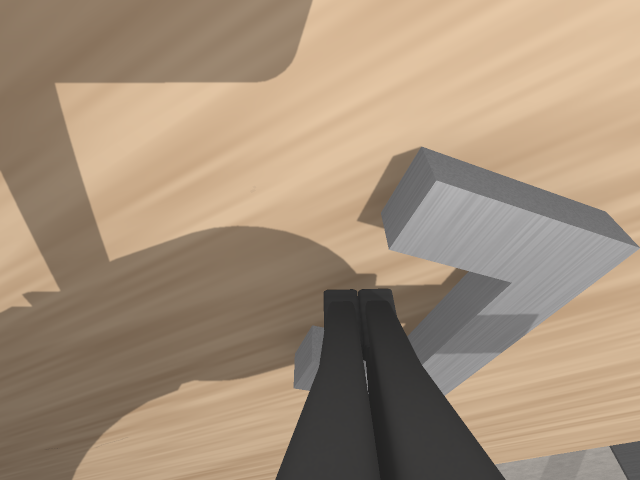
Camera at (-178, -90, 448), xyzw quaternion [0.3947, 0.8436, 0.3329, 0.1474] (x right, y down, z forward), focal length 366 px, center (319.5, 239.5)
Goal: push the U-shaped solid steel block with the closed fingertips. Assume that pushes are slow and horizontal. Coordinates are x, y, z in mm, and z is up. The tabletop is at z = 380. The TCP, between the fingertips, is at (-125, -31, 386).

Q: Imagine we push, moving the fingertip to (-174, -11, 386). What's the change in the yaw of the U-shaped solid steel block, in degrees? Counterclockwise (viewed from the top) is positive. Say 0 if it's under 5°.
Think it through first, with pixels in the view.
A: The push goes from (356, 297) to (569, 227).
In the view, it goes mostly right.
The center of mass is at (441, 317).
The push's line passes above the center of mass.
Pushing right, above the center of mass, turns it clockwise.
Answer: -21
